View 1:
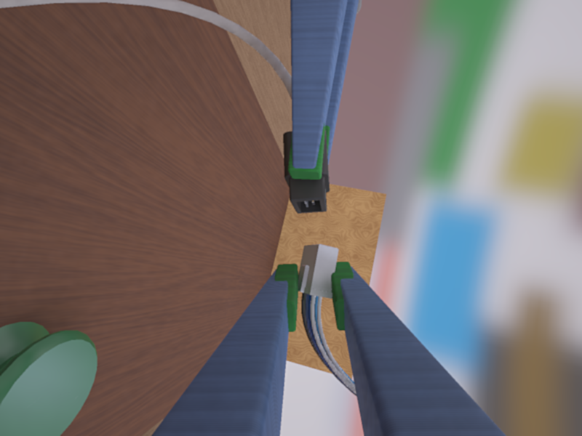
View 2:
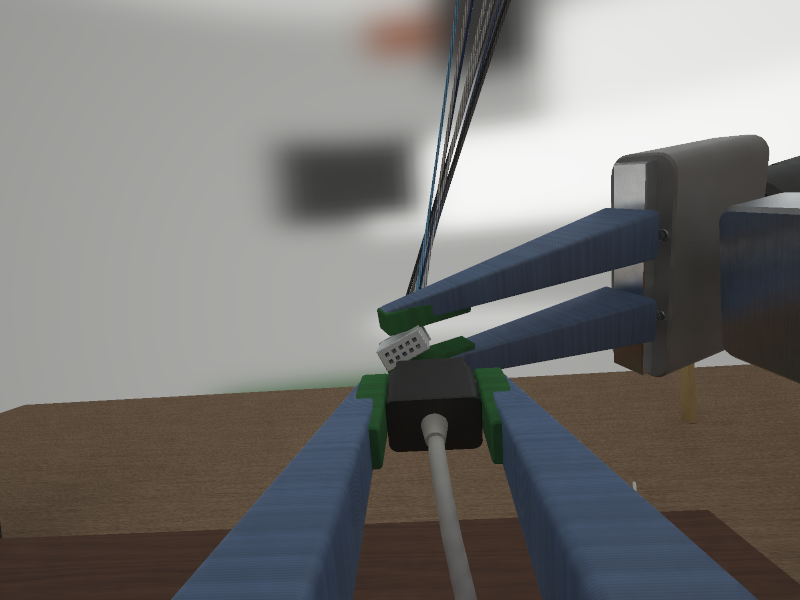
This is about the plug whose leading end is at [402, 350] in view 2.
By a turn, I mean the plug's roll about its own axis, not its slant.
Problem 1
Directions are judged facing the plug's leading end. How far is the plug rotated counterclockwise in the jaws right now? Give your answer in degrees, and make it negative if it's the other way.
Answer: +22

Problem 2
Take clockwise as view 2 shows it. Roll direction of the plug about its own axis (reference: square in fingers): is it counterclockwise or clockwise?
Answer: Counterclockwise

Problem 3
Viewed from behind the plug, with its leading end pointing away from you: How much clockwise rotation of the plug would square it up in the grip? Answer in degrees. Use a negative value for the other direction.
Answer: -22

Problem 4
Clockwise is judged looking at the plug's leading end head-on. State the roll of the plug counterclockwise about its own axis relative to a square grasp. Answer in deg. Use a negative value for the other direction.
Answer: +22
